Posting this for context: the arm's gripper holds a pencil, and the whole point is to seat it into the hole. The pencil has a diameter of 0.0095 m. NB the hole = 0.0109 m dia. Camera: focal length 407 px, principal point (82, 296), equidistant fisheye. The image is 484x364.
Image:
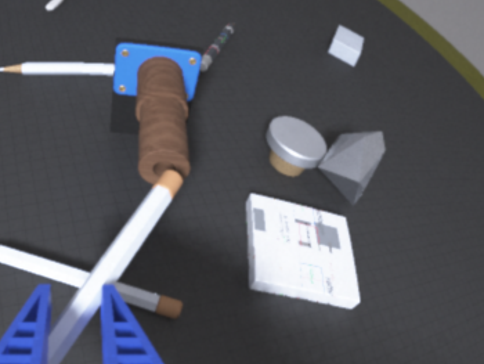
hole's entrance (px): (164, 169)
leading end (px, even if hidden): (173, 177)
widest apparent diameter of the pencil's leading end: 17 px
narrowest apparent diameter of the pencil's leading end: 12 px
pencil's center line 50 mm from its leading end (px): (117, 256)
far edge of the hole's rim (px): (164, 177)
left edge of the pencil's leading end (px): (165, 175)
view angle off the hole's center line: 45°
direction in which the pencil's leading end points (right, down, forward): [0.54, -0.75, 0.39]
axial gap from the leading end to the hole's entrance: 11.8 mm
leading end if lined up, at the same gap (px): (164, 187)
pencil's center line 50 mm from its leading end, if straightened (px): (175, 275)
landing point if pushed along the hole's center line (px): (172, 159)
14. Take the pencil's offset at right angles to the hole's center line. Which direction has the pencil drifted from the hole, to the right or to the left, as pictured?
It has drifted to the right.
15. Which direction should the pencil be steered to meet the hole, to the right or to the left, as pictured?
It should be steered to the left.
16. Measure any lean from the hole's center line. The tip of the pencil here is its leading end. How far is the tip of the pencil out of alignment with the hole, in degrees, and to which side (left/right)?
26 degrees, right
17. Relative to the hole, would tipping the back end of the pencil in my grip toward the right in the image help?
Yes
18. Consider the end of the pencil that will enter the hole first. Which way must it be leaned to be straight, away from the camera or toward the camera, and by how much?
Toward the camera, 7°
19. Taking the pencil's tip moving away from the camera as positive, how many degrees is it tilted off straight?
7°
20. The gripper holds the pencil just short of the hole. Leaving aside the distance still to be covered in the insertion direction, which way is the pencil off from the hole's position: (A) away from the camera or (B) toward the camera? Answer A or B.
B
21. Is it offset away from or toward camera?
Toward
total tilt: 26°
